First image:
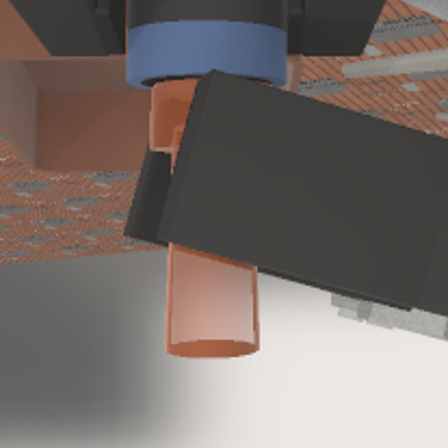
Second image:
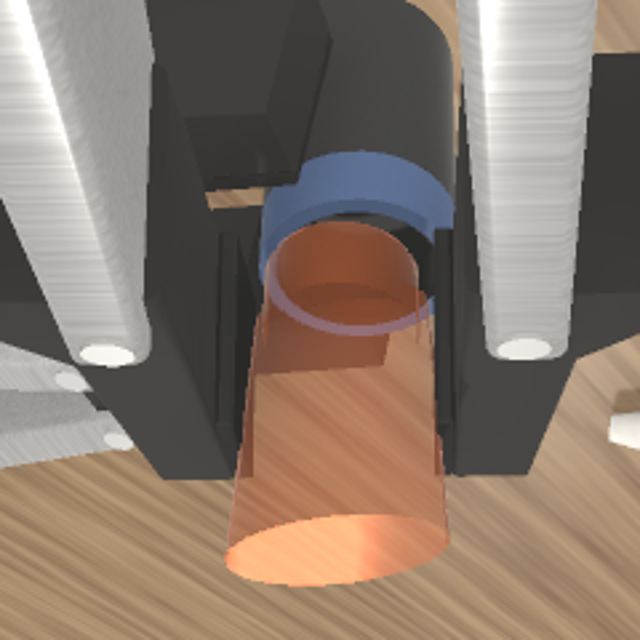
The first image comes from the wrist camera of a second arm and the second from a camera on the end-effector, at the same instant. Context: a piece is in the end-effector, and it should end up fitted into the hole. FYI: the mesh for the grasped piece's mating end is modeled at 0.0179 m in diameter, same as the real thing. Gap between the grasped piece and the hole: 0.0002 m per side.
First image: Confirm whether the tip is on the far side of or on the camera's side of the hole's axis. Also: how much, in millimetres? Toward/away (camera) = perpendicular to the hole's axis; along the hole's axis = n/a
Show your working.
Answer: The first image: tip at (213, 86), hole at (207, 83)
The second image: tip at (342, 273), hole at (358, 271)
Let g be the gap along the axis, d the offset away from the first image's camera, and s the offset to the right in the first image
s ≈ 0.9 mm
In the first image it looks 0.4 mm out along the axis: 0.99 g + 0.12 d = 0.4
In the second image it looks -1.9 mm across the axis (right is positive): 0.97 d - 0.25 s = -1.9
Solving: g = 0.6 mm, d = -1.7 mm
=> Camera's side, 1.7 mm
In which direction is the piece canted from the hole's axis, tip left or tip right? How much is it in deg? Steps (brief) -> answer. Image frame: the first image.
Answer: Tip at (213, 86)
30 mm back along its center line: (212, 295)
If it were straight, that would be at (212, 295)
The difference has a component of 0.0 px left
At about 7.03 px/mm, that's 0.0 / 7.03 = 0.0 mm
Its back end leans asin(0.0 / 30) = 0° that way
=> 0°
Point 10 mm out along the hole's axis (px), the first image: (207, 152)
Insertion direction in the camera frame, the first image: [0.00, -1.00, 0.06]
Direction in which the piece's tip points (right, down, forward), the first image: [0.00, -1.00, 0.06]
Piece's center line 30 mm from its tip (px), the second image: (337, 491)
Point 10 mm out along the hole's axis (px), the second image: (357, 339)
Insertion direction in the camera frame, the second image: [0.00, -0.89, 0.46]
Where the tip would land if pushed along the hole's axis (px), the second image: (342, 269)
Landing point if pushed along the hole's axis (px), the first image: (213, 82)
